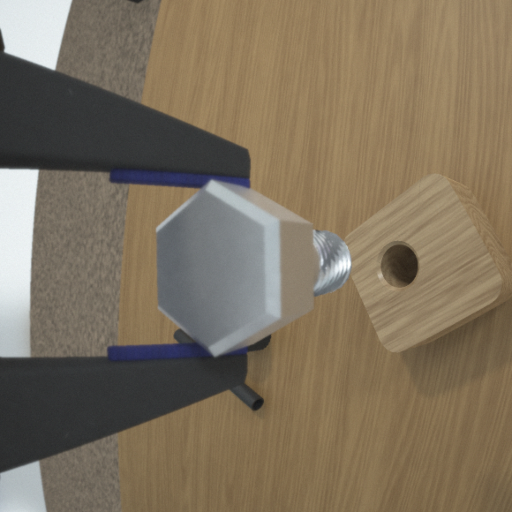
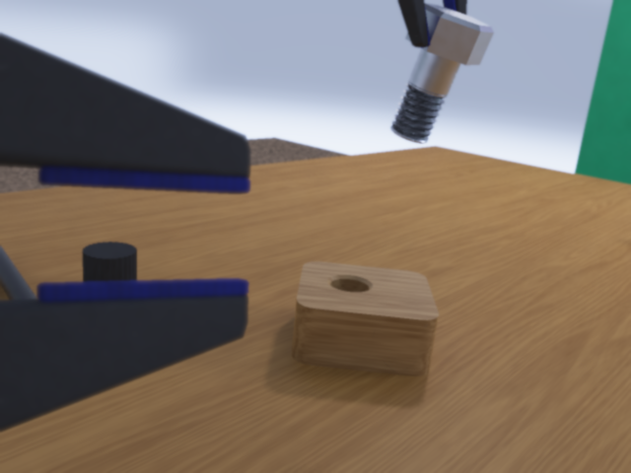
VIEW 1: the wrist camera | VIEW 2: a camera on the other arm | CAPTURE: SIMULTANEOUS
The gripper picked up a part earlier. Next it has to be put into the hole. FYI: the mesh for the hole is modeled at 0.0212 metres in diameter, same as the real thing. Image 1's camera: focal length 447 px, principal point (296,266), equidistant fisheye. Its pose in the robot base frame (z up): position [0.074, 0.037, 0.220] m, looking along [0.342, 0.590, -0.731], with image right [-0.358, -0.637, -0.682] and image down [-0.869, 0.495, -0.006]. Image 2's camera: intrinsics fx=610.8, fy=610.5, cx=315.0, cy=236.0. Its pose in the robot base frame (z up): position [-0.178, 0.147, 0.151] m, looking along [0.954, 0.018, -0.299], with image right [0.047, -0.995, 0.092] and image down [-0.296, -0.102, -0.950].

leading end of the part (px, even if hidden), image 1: (323,262)
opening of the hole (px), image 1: (397,266)
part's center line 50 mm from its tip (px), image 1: (229,267)
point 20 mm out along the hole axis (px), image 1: (375,265)
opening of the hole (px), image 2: (350,283)
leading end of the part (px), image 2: (408,135)
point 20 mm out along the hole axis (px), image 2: (354,248)
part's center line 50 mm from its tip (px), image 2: (450,32)
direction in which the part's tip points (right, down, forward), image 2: [-0.30, 0.84, 0.45]
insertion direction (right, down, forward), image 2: [-0.09, 0.95, 0.30]
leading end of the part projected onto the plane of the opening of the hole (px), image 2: (386,294)
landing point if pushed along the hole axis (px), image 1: (437,264)
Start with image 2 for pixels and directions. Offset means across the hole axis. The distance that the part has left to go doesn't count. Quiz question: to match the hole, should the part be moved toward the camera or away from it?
Away from it
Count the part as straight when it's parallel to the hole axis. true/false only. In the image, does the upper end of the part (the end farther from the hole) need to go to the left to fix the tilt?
true
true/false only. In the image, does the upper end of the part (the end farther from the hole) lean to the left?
false
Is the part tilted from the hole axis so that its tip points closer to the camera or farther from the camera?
farther
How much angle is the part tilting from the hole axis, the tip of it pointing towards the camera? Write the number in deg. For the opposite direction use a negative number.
-9.0
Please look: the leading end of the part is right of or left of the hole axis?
right
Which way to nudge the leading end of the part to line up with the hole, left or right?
left
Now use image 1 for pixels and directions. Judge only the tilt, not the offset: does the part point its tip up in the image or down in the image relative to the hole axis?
up
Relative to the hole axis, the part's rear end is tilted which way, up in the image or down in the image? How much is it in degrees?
down, 1.9 degrees
